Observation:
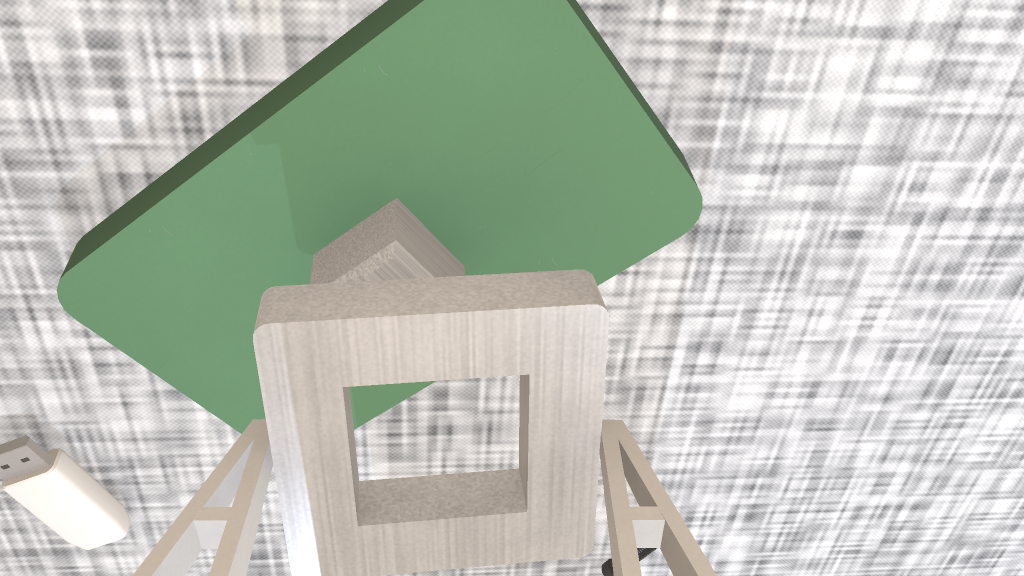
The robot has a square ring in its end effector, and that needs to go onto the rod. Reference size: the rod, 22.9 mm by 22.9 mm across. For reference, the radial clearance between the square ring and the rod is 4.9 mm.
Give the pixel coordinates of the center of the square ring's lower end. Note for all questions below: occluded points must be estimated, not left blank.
(436, 410)
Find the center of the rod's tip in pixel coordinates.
(388, 310)
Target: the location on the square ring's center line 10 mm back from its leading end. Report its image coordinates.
(439, 443)
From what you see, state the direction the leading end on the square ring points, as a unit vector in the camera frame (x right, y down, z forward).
[-0.12, -0.50, 0.86]
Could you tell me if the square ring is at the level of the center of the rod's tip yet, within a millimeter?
No
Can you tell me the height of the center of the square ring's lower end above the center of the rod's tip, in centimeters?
1.7 cm
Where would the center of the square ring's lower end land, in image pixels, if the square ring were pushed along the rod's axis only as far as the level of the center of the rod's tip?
(435, 352)
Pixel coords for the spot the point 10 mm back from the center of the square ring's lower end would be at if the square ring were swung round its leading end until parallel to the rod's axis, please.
(438, 449)
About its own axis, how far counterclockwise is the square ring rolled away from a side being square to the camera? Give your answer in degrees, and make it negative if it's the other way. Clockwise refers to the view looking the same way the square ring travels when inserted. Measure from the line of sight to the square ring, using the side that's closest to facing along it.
-2
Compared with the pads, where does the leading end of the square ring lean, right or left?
Left
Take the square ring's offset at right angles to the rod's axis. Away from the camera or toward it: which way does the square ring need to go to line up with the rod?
toward
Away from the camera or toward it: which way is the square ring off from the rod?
away
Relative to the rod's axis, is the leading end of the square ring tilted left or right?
Left
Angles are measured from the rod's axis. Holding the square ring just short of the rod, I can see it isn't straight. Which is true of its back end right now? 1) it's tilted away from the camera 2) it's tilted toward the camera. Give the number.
2
